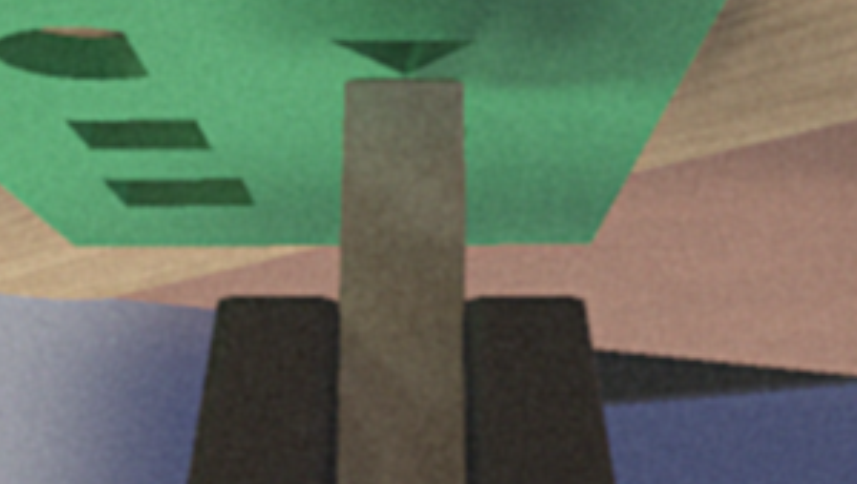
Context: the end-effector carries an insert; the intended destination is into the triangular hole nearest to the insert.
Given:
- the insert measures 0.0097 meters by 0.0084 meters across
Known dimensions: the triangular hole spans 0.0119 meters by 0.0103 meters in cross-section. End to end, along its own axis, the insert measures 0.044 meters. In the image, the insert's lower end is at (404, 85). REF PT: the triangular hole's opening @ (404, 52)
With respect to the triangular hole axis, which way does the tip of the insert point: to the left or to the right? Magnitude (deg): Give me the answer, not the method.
right, 1°
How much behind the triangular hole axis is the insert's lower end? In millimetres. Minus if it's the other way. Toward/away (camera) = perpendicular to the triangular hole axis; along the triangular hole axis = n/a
3
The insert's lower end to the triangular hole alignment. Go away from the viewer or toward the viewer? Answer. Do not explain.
toward
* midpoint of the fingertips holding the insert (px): (401, 343)
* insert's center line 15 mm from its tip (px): (402, 272)
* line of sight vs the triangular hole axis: 73°
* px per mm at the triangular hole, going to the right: 12.3
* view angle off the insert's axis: 74°
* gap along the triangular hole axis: 2 mm
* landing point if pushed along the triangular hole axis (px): (404, 63)
